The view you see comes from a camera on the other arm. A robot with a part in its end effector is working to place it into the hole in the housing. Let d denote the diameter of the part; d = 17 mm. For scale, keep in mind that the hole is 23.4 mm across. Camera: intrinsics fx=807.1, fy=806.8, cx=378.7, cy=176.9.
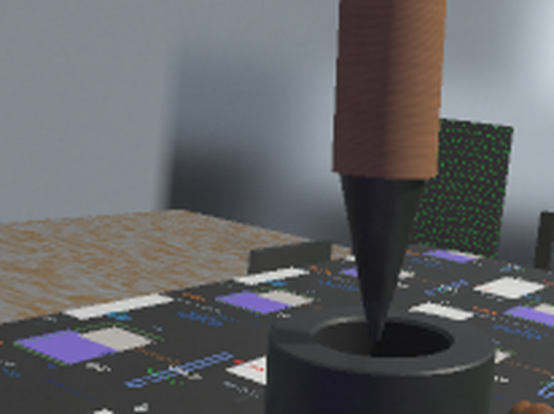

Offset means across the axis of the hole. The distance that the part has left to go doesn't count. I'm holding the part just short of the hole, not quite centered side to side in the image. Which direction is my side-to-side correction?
Rightward.
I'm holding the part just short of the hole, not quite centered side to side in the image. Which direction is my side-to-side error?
Leftward.
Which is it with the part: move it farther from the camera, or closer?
Move it farther from the camera, 5 mm.
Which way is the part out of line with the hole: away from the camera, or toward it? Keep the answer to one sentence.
It is out of line toward the camera.
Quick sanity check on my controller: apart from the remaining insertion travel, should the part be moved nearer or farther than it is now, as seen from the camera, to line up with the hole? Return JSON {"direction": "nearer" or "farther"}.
{"direction": "farther"}
